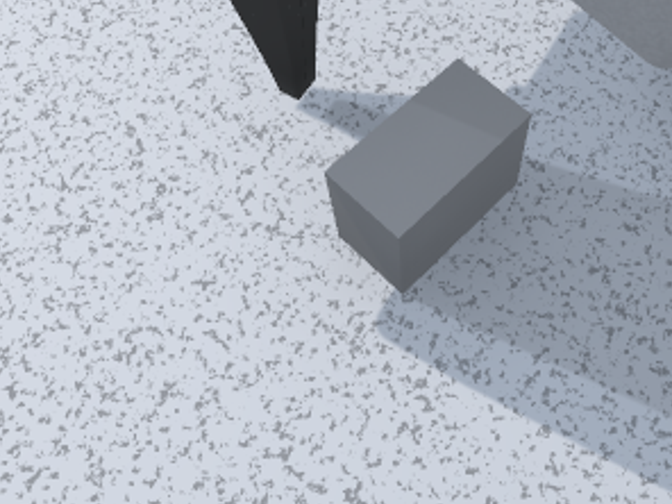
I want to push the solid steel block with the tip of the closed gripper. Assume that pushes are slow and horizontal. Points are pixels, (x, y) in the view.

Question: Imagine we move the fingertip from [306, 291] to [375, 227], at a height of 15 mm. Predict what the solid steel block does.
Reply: It slides along with almost no turn.
